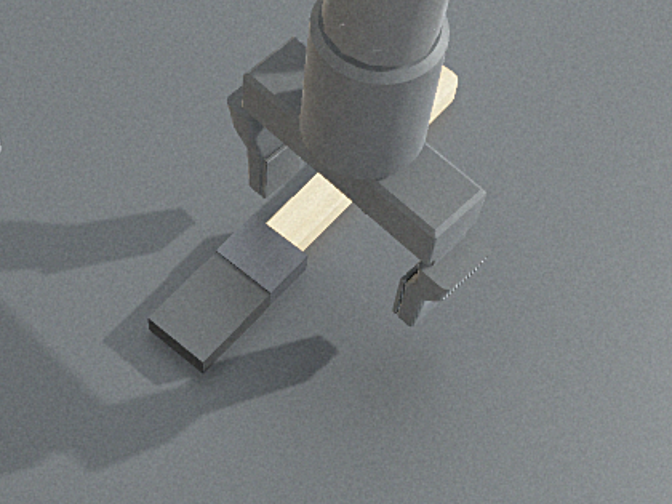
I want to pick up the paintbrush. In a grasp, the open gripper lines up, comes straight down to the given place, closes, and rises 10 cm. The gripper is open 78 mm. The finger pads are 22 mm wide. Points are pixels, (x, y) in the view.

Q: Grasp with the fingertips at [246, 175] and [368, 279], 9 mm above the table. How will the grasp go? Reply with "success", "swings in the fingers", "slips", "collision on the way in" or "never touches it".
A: success
